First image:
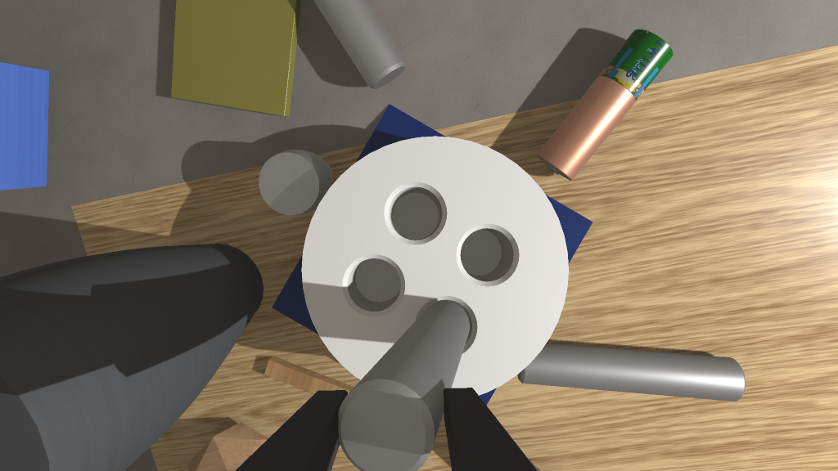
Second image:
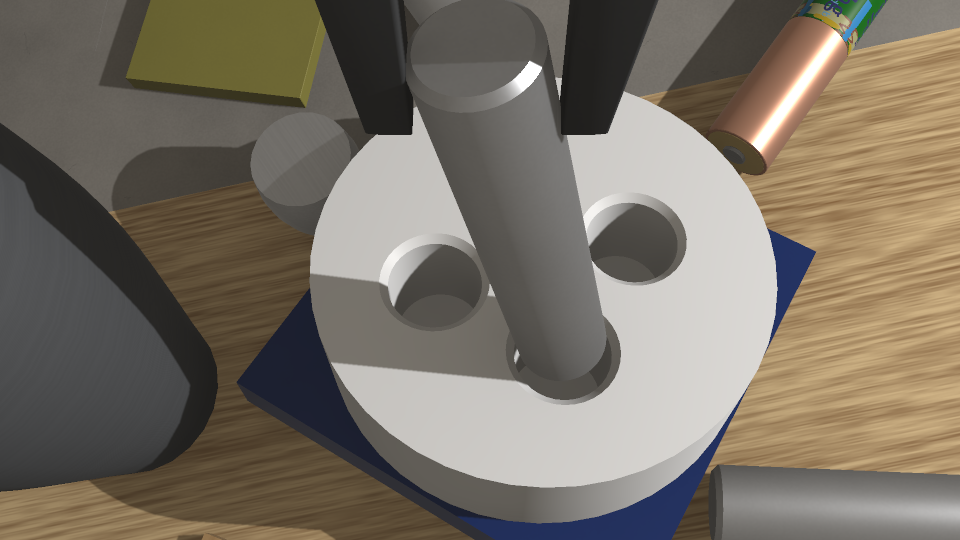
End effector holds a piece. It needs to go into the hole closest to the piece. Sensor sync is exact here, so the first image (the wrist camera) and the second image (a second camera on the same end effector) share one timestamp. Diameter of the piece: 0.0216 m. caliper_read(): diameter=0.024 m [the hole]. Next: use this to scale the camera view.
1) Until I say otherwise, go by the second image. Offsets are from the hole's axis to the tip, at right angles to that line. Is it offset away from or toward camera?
Away

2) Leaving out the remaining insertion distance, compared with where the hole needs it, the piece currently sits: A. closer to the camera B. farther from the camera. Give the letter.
B

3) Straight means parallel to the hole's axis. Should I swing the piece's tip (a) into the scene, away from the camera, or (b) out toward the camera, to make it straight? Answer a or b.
b

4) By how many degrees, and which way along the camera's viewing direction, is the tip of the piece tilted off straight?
2.7° away from the camera

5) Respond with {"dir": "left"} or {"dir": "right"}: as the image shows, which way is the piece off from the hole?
{"dir": "left"}

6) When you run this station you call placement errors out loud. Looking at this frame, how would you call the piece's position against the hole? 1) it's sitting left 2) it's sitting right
1

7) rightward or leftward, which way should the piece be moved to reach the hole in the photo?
rightward

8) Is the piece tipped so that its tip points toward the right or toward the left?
Its tip points toward the right.
